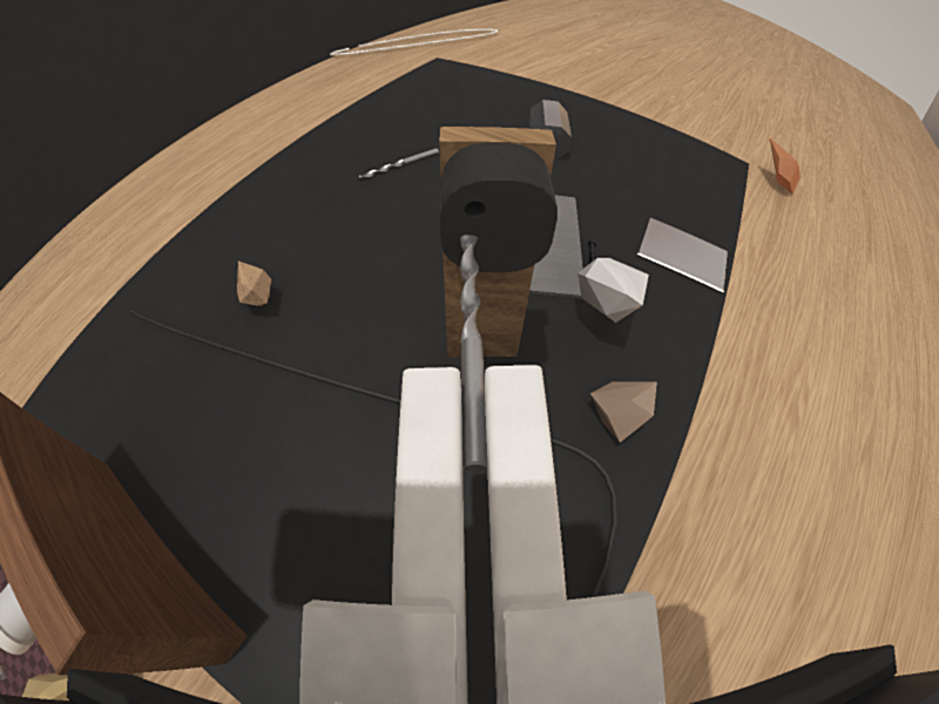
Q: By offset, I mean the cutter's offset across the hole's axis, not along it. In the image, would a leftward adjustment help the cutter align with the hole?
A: No
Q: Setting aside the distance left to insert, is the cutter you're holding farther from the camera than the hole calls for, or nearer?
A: Farther
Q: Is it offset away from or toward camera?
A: Away
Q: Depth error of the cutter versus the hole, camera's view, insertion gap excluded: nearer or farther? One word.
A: farther
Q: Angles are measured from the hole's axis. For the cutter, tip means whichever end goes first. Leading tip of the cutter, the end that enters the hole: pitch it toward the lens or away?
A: Toward the lens
